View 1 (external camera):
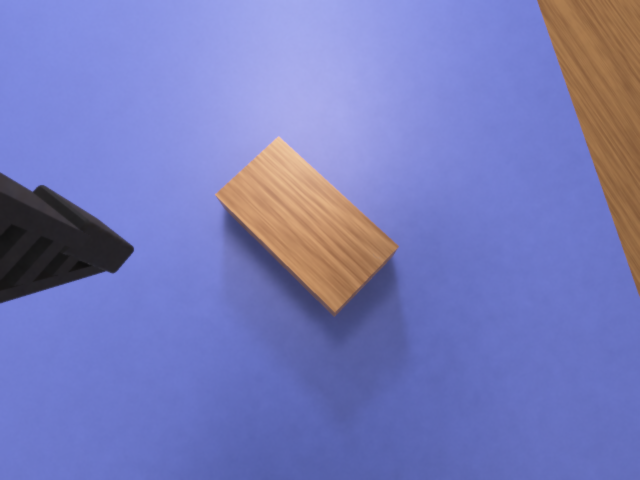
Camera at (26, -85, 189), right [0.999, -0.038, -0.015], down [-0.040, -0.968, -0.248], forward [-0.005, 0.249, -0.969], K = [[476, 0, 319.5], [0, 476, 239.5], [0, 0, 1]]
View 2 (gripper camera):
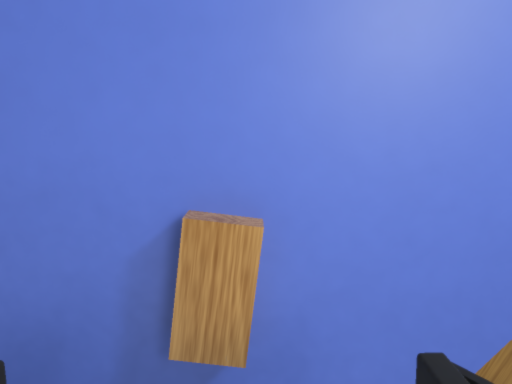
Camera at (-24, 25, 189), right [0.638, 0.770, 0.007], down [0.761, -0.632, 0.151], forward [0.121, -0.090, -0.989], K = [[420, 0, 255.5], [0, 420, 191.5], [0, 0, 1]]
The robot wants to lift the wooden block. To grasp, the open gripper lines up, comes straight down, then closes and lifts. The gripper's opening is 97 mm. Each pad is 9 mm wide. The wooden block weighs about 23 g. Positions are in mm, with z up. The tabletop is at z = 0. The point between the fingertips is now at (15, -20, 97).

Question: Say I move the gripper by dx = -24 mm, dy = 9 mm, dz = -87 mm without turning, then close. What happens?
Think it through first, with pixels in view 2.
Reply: Open fingertips: (99, 210) and (323, 206)
Their height above the table: 10 mm
Way in: clear.
The fingers overlap it by 7 mm from their tips.
They meet a corner or a slope.
That's too steep for friction to hold.
Answer: It slips out as the fingers close.

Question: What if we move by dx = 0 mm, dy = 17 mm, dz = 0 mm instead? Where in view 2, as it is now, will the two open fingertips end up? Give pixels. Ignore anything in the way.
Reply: (60, 337) and (474, 331)

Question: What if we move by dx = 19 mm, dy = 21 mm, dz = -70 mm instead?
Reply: (178, 279) and (418, 275)

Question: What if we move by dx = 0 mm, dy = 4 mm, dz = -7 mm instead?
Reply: (37, 353) and (418, 347)

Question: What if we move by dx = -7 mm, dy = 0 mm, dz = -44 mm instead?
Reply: (68, 289) and (353, 284)

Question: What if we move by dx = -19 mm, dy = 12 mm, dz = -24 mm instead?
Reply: (37, 259) and (377, 253)
